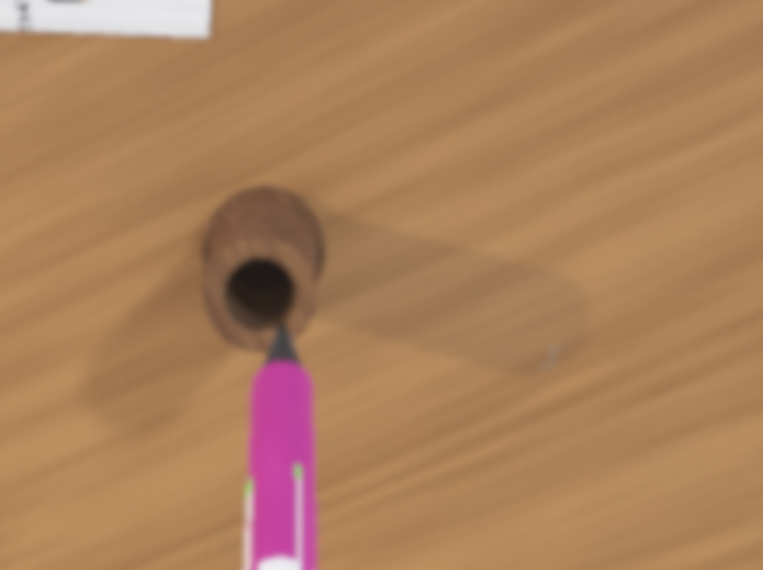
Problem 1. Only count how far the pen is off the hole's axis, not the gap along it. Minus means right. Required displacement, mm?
4 mm
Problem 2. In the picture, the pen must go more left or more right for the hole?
More left
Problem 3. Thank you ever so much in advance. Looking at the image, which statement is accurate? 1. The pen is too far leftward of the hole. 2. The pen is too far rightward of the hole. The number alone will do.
2
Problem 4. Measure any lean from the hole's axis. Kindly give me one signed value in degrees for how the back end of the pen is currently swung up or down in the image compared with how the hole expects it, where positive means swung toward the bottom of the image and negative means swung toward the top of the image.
+12°
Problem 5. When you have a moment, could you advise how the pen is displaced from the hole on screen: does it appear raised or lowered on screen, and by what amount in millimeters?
Raised, 5 mm
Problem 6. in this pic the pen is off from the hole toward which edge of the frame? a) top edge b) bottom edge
a
